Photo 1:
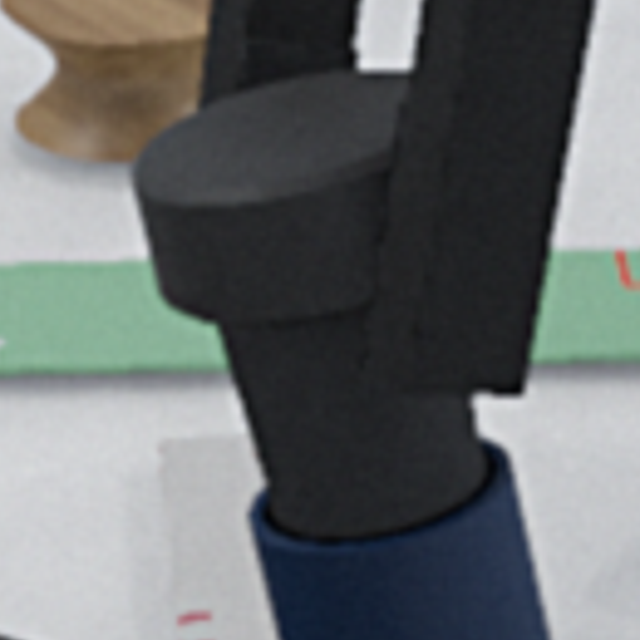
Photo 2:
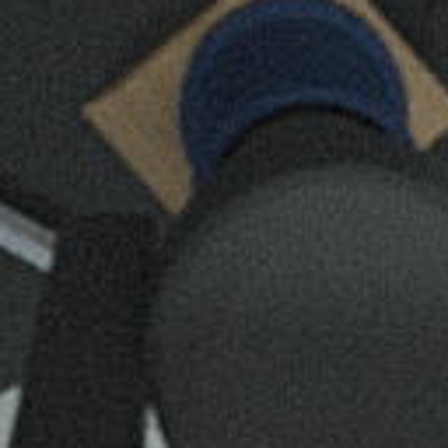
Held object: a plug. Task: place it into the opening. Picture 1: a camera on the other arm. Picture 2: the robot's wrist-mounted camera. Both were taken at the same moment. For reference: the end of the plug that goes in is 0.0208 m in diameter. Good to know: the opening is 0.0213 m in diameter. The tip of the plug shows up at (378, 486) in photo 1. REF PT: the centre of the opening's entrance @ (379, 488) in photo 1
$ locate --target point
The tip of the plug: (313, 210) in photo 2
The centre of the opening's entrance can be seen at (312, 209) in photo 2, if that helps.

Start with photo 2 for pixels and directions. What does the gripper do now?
It's lined up and straight, so slide it straight in.
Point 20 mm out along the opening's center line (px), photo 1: (330, 280)
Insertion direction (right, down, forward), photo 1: [0.23, 0.92, 0.33]
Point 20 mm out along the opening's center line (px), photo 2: (327, 290)
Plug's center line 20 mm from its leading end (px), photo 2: (329, 291)
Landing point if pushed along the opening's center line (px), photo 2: (313, 209)
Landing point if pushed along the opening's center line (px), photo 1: (378, 488)
